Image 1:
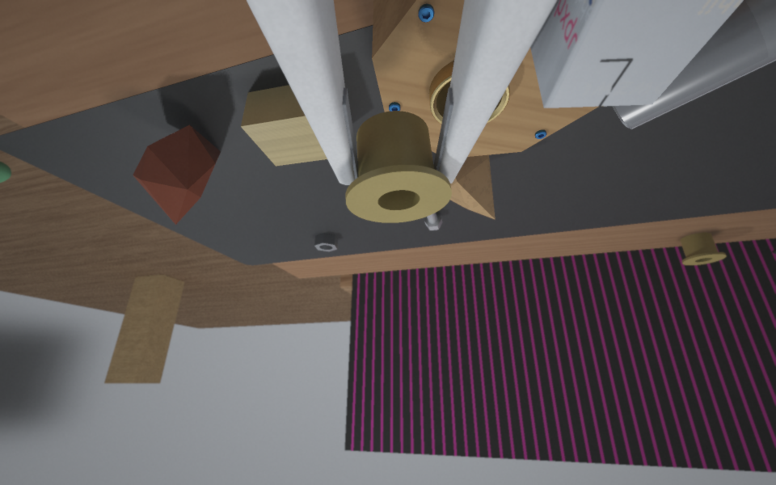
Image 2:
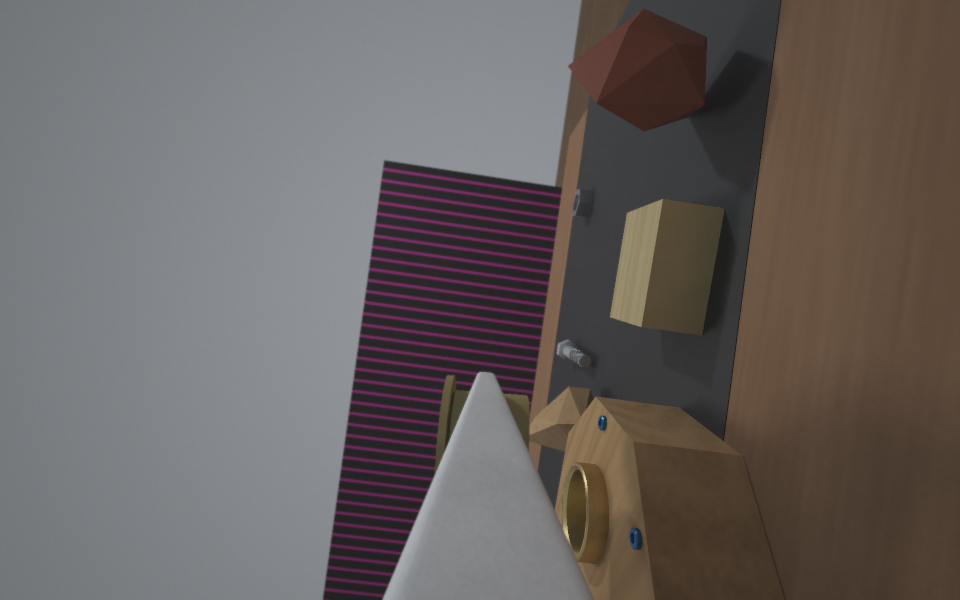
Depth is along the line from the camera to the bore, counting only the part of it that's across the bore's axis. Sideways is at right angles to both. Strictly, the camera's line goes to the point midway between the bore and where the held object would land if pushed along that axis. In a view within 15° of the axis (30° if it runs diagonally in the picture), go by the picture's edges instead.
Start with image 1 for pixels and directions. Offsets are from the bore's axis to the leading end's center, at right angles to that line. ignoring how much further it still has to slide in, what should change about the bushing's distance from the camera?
make it farther

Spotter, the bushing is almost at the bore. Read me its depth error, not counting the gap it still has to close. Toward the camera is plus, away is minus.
+11.2 mm

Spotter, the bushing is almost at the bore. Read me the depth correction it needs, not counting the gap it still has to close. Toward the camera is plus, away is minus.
-11.2 mm

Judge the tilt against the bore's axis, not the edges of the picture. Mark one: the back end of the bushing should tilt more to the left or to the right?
left

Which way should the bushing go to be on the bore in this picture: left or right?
right

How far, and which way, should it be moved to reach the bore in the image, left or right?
26.4 mm right

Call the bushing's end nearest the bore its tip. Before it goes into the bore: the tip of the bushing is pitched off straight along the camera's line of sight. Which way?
Toward the lens

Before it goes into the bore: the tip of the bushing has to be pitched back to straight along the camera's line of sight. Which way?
Away from the lens
